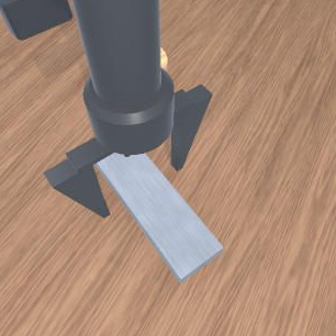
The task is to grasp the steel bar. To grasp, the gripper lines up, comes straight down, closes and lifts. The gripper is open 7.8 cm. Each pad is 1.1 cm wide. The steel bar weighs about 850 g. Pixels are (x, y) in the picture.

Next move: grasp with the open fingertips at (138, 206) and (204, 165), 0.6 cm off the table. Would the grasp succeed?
No
